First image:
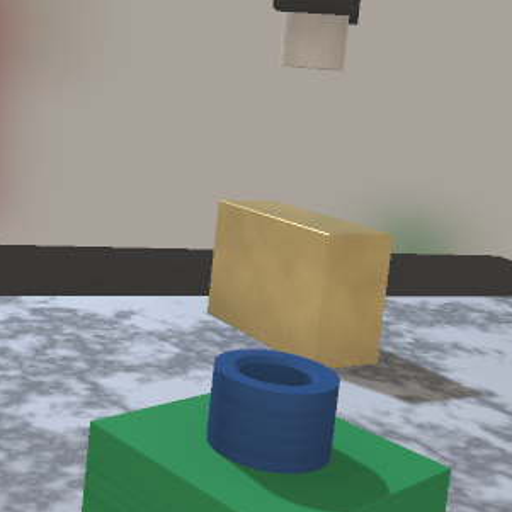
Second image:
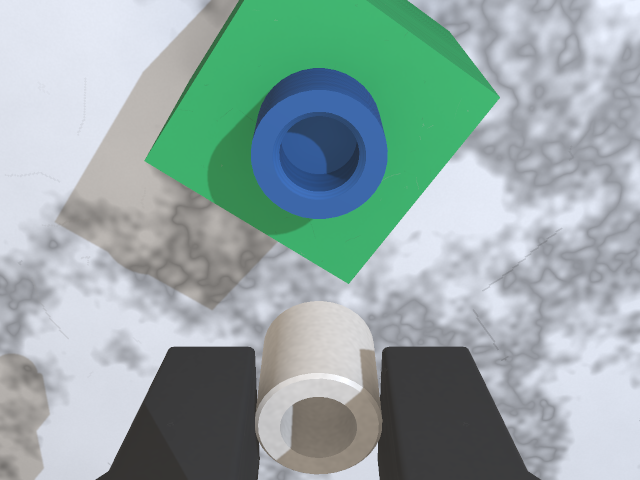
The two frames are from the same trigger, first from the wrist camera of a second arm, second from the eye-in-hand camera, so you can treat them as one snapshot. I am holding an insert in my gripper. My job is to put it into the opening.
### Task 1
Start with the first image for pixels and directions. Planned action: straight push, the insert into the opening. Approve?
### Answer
Yes. It's lined up and straight, so push it straight in.
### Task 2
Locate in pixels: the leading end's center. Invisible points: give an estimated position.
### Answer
(311, 67)
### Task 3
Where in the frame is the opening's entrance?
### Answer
(276, 370)
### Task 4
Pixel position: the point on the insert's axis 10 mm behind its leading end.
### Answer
(315, 23)
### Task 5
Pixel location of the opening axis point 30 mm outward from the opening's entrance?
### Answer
(290, 243)
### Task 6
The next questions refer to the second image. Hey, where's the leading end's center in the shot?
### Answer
(318, 348)
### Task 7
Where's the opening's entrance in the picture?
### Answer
(319, 157)
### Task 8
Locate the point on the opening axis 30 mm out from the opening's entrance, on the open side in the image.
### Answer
(320, 216)
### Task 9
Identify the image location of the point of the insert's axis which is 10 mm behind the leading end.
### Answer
(318, 396)
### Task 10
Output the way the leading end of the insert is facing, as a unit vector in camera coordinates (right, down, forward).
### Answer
[0.00, -0.44, 0.90]
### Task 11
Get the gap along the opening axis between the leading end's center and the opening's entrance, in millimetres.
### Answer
70.6
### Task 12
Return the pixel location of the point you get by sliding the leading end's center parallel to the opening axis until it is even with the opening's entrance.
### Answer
(317, 157)
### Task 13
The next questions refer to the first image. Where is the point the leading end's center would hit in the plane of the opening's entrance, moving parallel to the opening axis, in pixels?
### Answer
(276, 370)
